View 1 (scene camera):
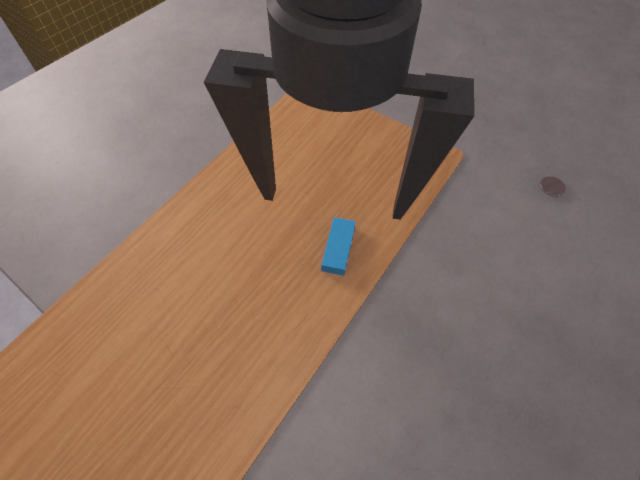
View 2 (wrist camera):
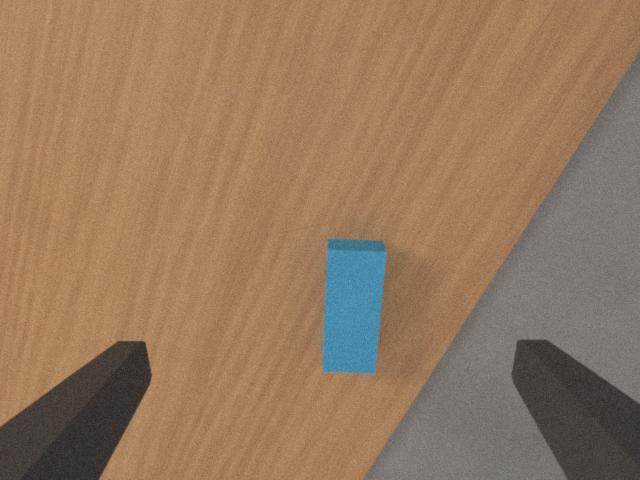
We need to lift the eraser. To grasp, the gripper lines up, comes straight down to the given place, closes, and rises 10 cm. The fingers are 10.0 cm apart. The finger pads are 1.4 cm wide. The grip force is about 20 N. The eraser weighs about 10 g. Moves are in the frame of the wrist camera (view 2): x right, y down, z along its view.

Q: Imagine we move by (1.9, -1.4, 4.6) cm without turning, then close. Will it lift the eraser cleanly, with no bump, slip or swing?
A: Yes.

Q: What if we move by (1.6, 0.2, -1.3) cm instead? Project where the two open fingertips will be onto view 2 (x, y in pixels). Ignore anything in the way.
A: (190, 383) and (608, 382)

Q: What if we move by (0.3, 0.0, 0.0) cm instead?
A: (158, 358) and (524, 357)

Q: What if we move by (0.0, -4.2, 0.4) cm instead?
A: (155, 208) and (506, 204)

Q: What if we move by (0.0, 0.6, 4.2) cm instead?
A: (195, 343) and (460, 342)

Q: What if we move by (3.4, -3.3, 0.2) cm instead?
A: (273, 237) and (636, 234)

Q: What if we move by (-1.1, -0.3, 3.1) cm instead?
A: (154, 324) and (439, 323)
